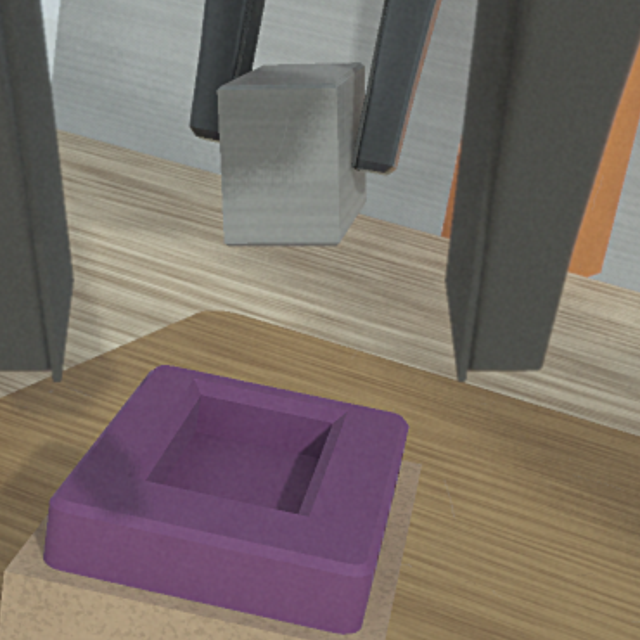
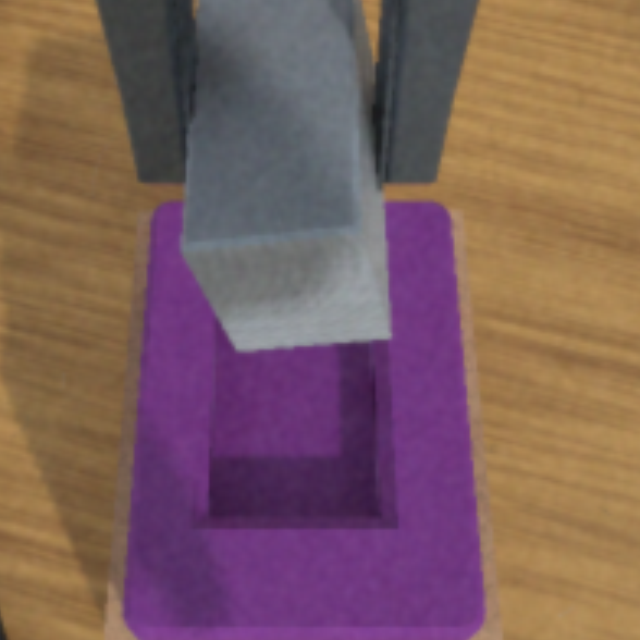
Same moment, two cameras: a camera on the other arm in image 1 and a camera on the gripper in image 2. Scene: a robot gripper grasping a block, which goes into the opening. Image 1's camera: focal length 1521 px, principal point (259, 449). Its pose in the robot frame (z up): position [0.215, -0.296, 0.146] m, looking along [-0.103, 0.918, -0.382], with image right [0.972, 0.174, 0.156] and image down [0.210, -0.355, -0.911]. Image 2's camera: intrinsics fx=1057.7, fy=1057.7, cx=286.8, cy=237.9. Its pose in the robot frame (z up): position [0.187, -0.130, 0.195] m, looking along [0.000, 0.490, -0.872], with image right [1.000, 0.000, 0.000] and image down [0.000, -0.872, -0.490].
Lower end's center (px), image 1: (299, 224)
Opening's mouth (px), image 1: (246, 441)
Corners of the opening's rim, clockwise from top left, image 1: (202, 384), (335, 412), (297, 508), (143, 474)
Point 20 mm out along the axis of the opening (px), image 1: (266, 323)
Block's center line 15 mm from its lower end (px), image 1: (297, 126)
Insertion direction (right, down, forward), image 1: [-0.16, 0.91, 0.38]
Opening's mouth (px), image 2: (293, 365)
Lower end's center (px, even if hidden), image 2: (312, 209)
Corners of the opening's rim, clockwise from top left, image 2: (216, 236), (370, 236), (382, 513), (206, 513)
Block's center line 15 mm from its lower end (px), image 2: (286, 132)
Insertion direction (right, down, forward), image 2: [0.00, 0.49, 0.87]
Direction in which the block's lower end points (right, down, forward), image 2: [0.20, 0.51, 0.84]
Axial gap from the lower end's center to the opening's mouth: 35.0 mm
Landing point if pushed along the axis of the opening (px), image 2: (307, 332)
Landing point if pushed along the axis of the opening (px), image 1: (264, 432)
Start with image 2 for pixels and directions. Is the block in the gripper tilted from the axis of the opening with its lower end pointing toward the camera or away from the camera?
Toward
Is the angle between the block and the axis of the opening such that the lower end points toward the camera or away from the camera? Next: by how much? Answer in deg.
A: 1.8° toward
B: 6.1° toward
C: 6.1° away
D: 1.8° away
A
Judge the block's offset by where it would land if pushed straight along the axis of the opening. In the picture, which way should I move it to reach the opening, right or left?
left
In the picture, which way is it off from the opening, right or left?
right
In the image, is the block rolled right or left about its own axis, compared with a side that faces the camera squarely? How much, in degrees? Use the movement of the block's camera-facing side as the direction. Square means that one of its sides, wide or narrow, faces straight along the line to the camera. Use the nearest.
Left, 15.1°
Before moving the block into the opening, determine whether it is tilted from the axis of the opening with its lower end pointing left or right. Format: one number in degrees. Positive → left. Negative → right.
-11.6
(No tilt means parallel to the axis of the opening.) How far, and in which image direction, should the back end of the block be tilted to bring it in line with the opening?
11.6° to the right
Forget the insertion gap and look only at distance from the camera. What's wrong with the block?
Too far from the camera.
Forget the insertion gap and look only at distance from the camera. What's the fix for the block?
Move it toward the camera.
